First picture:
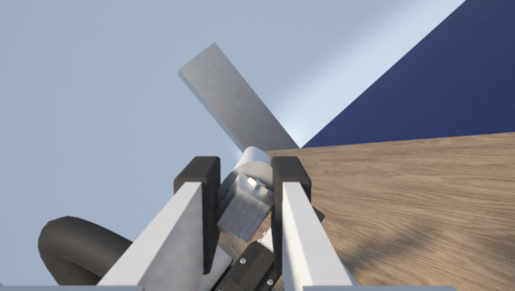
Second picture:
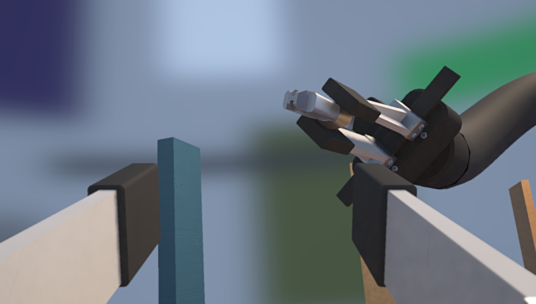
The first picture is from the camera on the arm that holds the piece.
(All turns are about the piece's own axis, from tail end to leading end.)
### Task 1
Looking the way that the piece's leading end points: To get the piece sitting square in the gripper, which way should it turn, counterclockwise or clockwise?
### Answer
Counterclockwise
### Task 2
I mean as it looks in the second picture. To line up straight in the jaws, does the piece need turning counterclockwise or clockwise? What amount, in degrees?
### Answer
32° clockwise
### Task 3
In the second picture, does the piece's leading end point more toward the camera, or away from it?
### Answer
Toward
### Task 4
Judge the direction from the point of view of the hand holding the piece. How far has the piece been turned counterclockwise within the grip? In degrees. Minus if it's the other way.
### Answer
-32
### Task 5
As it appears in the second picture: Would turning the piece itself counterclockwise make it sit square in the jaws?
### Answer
No
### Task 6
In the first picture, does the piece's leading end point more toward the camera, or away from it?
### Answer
Away
